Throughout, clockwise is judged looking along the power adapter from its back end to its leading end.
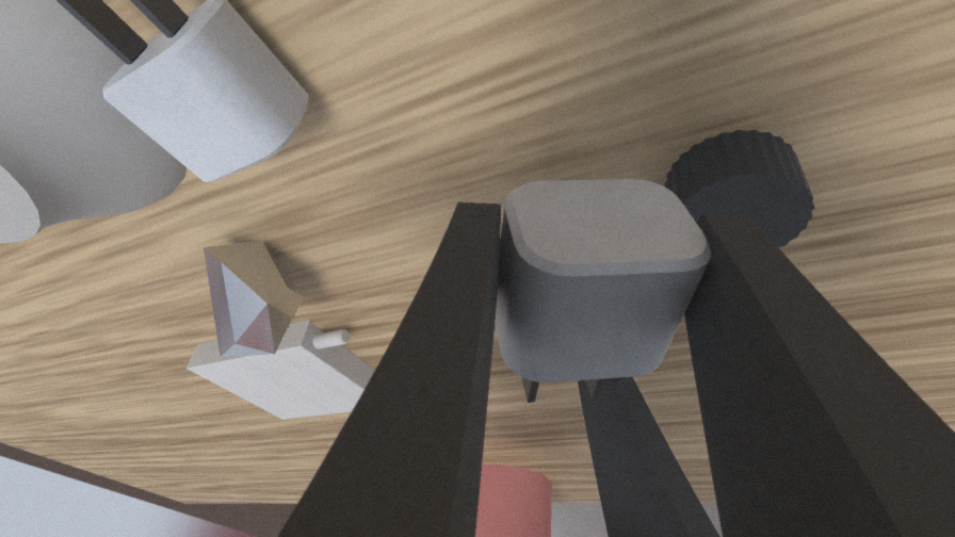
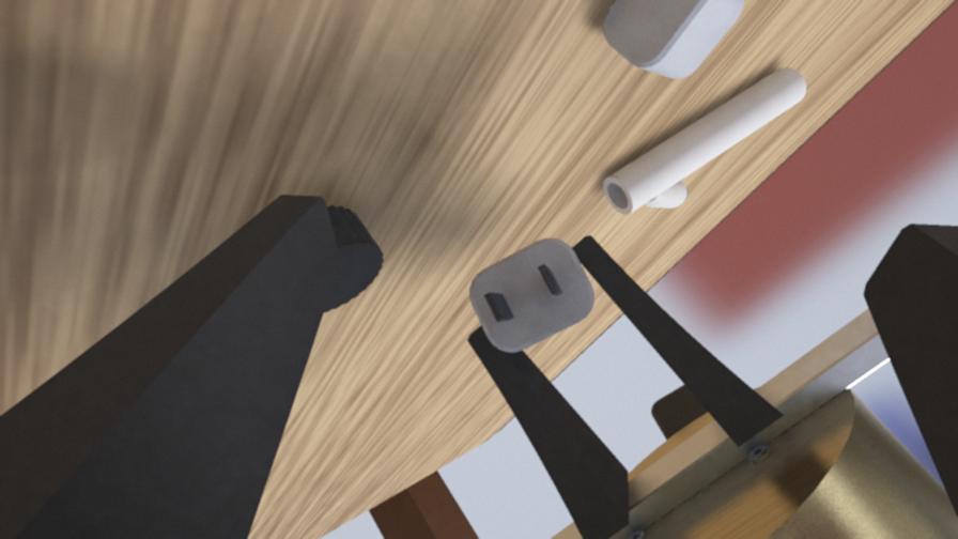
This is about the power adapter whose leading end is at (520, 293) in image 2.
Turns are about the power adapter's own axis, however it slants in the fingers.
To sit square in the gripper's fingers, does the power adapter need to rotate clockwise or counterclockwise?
Clockwise
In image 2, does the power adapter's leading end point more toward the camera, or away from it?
Toward
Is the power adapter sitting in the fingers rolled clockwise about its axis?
No
